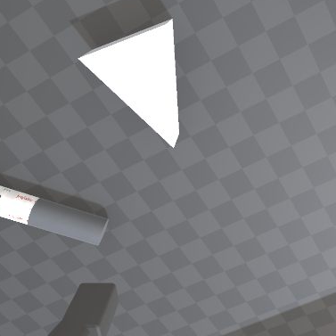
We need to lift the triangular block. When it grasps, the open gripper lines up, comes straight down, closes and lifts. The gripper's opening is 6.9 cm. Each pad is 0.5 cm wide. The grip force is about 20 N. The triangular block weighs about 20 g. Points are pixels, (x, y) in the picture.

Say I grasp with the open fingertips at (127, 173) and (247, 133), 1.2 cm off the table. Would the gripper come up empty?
Yes
